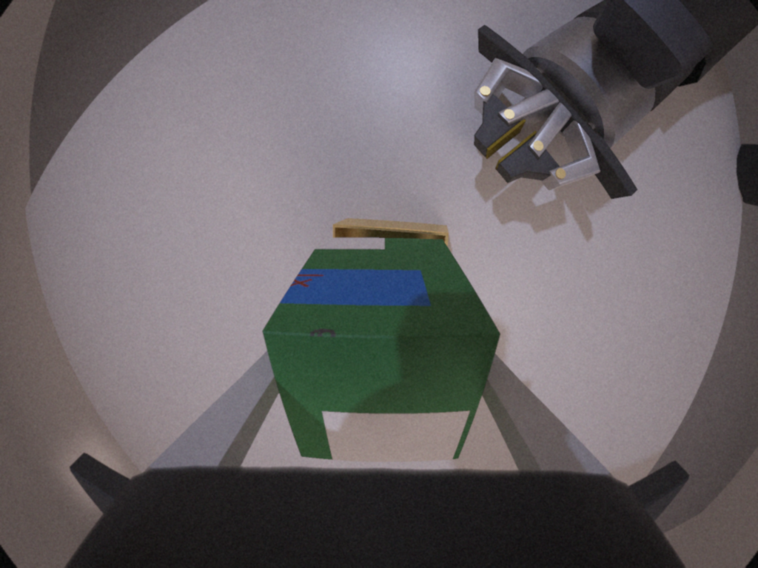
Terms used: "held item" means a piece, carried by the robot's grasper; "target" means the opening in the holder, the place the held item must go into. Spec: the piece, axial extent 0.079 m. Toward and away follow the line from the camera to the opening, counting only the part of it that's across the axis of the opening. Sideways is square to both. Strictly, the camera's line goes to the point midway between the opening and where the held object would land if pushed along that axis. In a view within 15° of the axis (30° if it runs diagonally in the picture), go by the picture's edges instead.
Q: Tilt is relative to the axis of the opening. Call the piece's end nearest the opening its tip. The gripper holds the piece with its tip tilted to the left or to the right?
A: The tip is tilted to the left.
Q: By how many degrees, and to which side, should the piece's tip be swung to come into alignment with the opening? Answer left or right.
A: 12 degrees, right
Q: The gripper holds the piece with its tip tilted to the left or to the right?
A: The tip is tilted to the left.
